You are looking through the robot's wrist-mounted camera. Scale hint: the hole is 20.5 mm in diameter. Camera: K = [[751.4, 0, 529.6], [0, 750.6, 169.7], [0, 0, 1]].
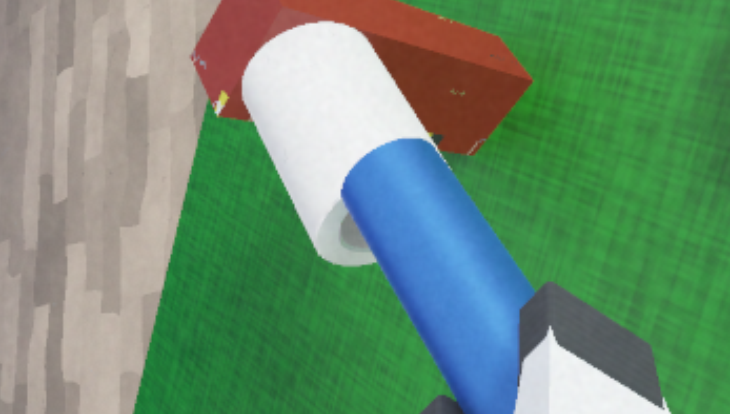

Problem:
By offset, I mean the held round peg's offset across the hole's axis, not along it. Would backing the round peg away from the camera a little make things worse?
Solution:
No

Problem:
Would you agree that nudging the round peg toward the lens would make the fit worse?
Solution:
Yes

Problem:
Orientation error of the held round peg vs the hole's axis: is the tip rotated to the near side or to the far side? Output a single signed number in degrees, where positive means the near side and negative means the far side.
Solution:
-1

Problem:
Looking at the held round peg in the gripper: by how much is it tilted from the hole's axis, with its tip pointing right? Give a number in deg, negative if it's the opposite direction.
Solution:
-2

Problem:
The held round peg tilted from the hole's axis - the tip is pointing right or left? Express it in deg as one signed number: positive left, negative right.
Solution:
2
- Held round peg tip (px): (391,176)
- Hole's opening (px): (389,217)
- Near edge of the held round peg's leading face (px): (375,148)
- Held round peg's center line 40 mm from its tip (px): (501,351)
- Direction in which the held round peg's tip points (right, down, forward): [-0.53, -0.69, 0.50]
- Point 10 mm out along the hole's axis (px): (410,254)
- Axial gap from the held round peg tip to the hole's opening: 2.5 mm
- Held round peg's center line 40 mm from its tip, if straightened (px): (496,356)
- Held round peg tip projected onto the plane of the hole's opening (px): (385,167)
